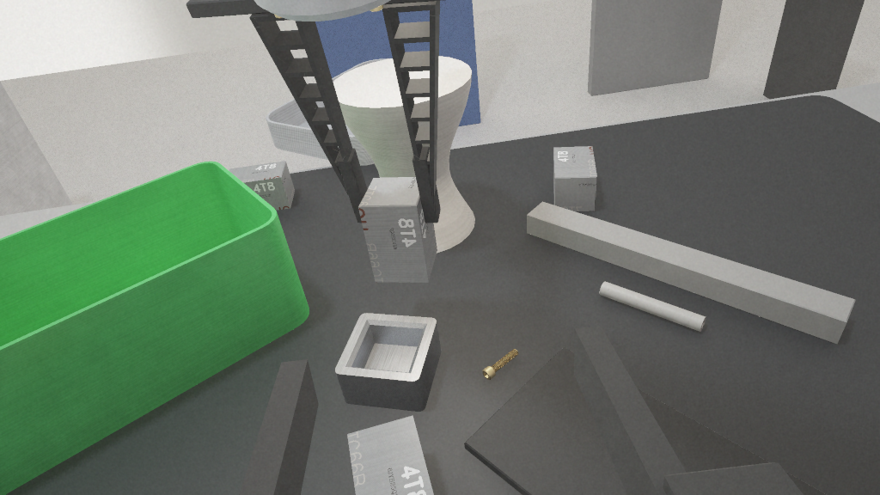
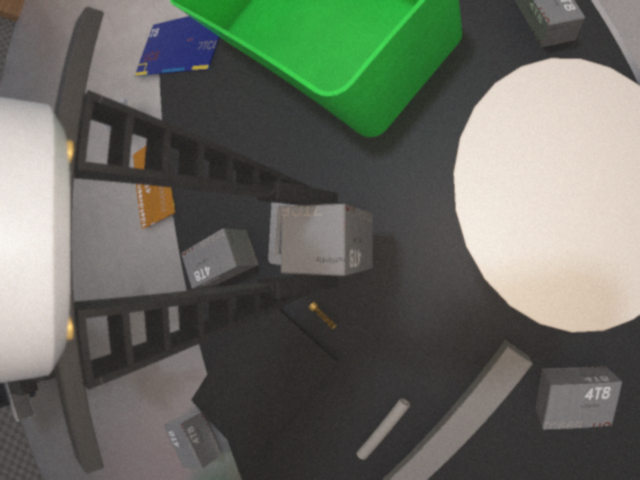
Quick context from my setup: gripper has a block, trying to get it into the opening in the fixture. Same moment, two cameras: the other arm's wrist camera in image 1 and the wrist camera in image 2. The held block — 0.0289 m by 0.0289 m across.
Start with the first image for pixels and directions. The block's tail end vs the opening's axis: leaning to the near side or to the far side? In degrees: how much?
far side, 1 degree
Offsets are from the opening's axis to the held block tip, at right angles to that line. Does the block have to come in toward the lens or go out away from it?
in
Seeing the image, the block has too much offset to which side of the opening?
The right
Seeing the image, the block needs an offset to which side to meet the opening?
The left
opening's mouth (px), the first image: (387, 344)
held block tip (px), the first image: (407, 266)
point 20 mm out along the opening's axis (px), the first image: (380, 316)
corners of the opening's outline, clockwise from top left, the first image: (369, 322), (422, 326), (408, 369), (350, 364)
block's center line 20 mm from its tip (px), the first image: (401, 236)
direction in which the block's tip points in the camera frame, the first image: [0.11, 0.81, 0.57]
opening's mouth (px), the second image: (298, 232)
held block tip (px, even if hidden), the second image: (346, 240)
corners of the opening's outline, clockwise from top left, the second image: (280, 208), (321, 209), (319, 257), (277, 254)
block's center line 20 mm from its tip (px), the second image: (334, 240)
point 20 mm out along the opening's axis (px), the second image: (283, 231)
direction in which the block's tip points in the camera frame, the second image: [0.38, 0.01, 0.93]
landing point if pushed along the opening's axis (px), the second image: (357, 241)
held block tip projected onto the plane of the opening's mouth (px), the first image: (412, 294)
